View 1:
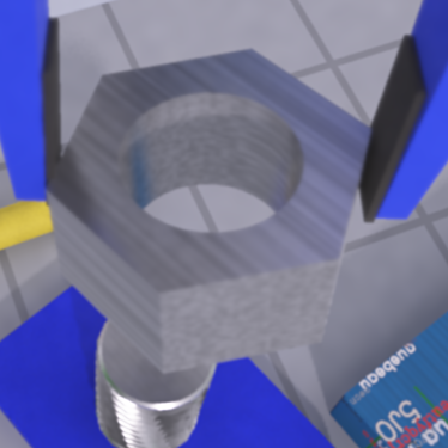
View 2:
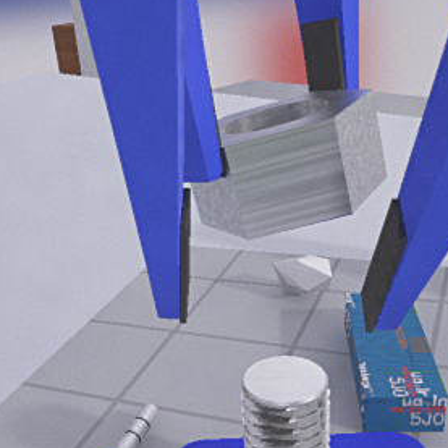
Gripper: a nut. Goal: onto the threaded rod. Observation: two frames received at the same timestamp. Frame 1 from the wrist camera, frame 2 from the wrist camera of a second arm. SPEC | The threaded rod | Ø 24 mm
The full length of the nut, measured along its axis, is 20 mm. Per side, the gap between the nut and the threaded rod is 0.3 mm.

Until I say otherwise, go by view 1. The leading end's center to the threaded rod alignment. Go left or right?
left

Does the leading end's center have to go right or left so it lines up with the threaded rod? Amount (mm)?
4 mm left

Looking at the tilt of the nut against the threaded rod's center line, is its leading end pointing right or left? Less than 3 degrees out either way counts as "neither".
right

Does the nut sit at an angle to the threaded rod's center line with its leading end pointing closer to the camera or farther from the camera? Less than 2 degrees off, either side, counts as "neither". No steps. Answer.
closer
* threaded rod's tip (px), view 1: [157, 349]
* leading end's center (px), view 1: [207, 247]
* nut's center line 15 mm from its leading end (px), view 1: [209, 184]
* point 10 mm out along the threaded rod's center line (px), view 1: [161, 331]
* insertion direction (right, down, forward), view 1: [-0.02, 0.48, 0.88]
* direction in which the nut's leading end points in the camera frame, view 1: [0.07, 0.63, 0.78]
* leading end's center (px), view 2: [292, 202]
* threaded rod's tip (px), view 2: [284, 377]
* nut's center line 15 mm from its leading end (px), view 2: [278, 139]
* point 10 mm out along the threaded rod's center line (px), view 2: [283, 345]
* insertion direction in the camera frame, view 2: [0.08, 0.88, 0.47]
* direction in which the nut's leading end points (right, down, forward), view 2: [0.27, 0.87, 0.40]
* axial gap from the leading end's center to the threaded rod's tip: 47 mm
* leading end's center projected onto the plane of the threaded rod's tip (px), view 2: [295, 371]
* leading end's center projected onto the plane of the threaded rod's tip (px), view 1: [180, 351]
